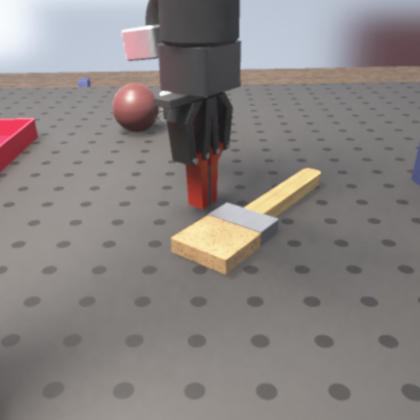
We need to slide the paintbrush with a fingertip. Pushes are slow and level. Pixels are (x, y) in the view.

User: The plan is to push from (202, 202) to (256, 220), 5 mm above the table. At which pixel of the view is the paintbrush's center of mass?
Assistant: (251, 217)

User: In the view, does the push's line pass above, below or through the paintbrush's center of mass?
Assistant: Through it

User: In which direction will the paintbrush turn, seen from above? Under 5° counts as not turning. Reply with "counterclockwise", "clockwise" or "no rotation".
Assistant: no rotation
